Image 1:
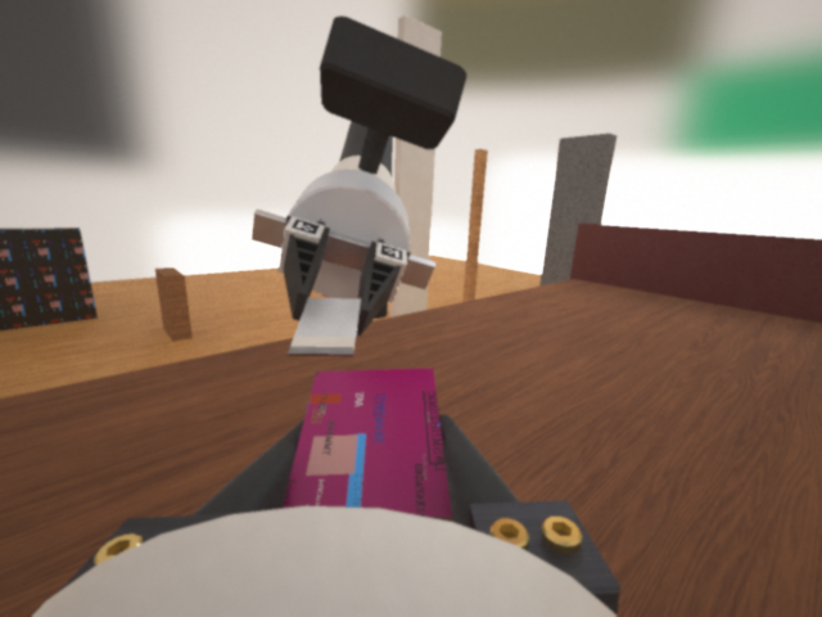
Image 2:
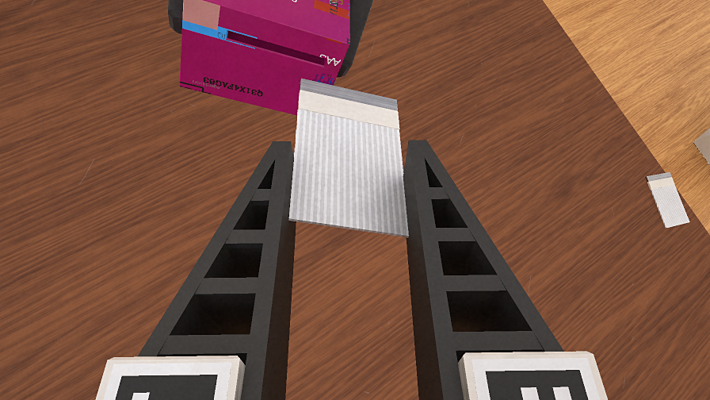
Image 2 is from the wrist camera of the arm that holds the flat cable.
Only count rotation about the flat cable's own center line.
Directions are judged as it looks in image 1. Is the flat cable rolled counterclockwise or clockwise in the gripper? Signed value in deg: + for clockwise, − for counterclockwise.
-16
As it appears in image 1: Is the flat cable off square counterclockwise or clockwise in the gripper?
Counterclockwise
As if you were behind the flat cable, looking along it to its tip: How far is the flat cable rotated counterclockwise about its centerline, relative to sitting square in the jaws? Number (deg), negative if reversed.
-16
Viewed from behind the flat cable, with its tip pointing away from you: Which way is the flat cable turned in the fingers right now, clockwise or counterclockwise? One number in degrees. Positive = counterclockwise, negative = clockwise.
-16
